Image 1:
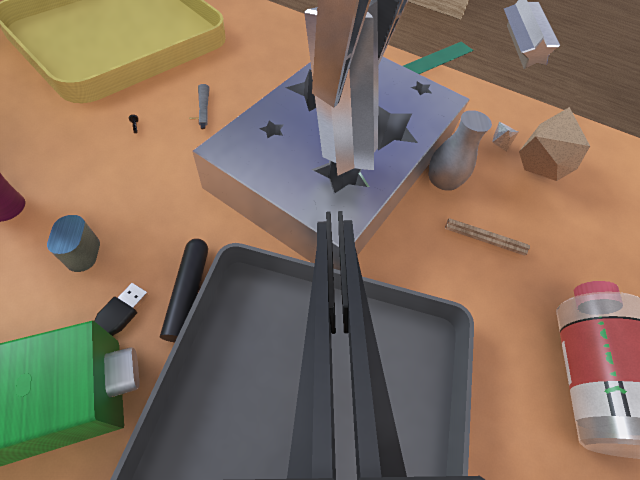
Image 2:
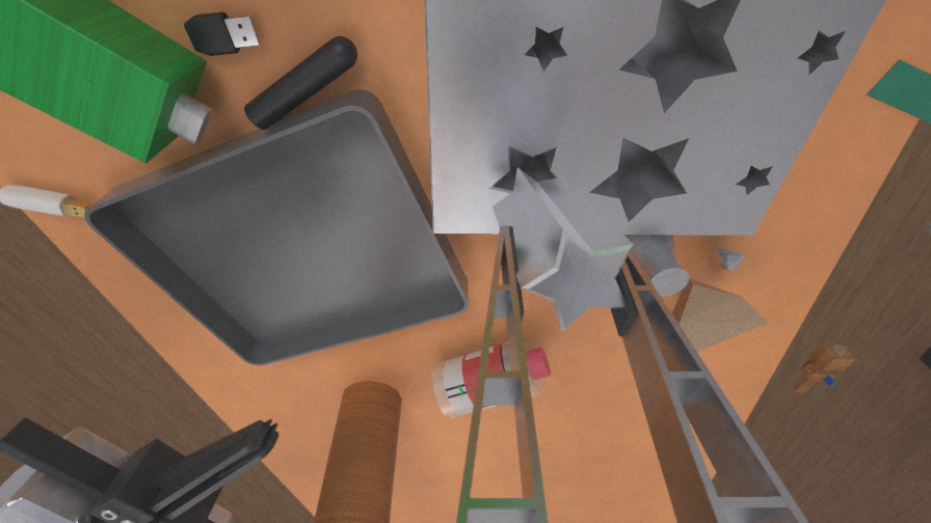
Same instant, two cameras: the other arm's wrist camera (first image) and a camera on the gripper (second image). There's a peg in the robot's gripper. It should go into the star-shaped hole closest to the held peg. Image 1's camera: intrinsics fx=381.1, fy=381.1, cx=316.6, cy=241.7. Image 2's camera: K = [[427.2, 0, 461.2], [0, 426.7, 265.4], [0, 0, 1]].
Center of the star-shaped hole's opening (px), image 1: (343, 171)
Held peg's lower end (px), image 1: (351, 159)
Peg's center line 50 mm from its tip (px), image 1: (347, 80)
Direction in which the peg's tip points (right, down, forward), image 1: [0.11, 0.66, 0.74]
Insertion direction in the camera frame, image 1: [-0.08, 0.52, 0.85]
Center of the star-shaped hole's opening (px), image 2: (529, 177)
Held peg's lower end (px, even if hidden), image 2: (530, 201)
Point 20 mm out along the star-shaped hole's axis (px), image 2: (535, 199)
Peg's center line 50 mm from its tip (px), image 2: (555, 241)
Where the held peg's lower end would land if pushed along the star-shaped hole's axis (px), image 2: (526, 185)
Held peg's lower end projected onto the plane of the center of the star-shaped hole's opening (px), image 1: (348, 175)
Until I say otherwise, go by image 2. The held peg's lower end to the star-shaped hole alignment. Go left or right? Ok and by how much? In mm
Right, 2.6 mm
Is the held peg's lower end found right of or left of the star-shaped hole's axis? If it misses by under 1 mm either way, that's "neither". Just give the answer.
Left
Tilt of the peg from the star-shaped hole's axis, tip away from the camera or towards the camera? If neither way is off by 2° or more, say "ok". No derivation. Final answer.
Away
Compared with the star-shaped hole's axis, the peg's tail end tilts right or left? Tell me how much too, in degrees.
Right, 6°
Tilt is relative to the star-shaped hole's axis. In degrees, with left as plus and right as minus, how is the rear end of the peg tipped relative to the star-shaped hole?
-6°
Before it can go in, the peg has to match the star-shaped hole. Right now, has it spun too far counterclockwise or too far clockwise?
clockwise
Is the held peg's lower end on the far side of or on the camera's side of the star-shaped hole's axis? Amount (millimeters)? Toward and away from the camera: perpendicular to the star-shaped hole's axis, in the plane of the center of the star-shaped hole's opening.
Far side, 4.0 mm
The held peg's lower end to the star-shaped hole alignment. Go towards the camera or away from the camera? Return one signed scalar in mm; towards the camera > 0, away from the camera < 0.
+4.0
